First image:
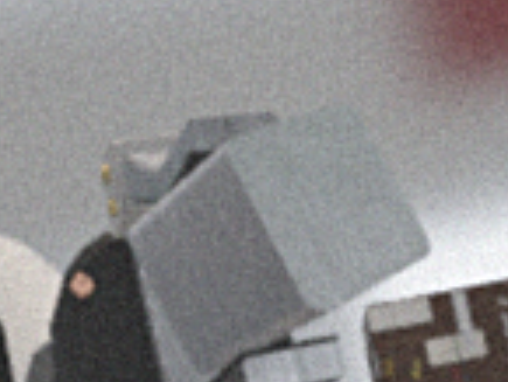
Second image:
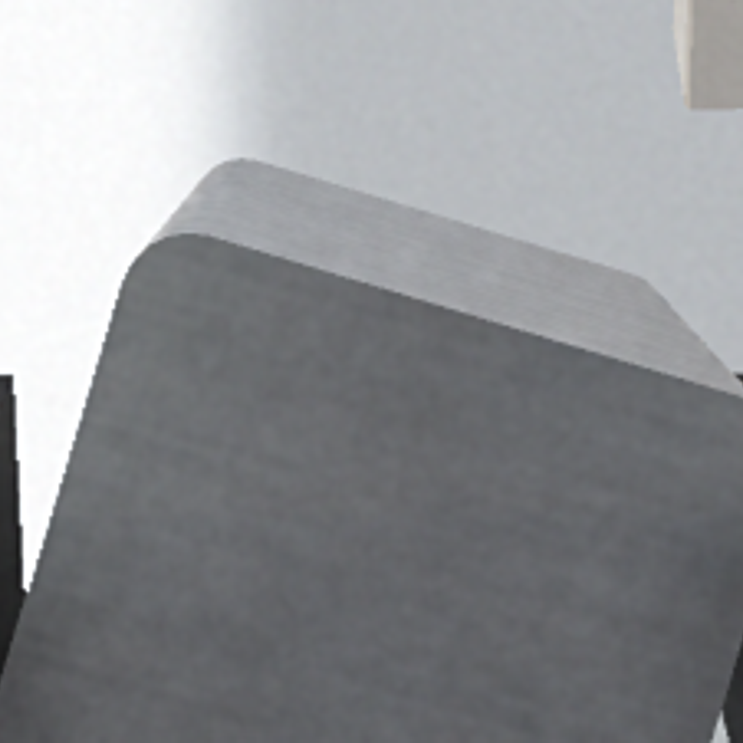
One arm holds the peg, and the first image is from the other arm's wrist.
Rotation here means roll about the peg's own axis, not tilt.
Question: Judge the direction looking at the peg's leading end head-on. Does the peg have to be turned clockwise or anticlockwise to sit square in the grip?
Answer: Clockwise

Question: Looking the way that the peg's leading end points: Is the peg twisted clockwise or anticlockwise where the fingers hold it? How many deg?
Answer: 17 deg clockwise

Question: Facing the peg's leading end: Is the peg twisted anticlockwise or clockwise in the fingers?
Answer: Anticlockwise
